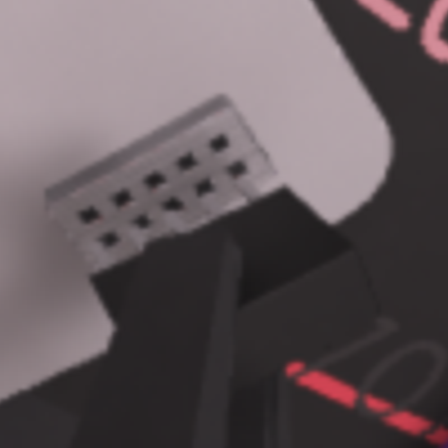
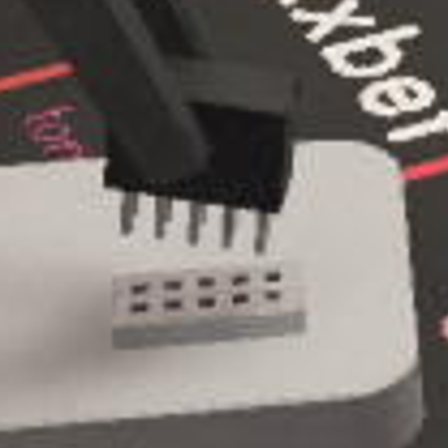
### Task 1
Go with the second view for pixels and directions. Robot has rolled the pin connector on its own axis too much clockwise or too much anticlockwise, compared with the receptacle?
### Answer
clockwise
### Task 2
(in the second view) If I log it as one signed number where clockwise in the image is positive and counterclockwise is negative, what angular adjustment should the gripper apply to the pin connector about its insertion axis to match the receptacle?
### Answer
-11°
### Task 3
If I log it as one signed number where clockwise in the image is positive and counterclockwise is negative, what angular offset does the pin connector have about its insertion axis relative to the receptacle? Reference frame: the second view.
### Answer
11°
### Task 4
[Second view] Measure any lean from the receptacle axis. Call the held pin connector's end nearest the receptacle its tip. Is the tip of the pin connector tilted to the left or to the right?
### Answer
The tip is tilted to the left.
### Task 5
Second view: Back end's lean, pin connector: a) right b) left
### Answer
a
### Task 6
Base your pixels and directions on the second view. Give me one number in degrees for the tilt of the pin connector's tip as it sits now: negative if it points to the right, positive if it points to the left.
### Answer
+9°
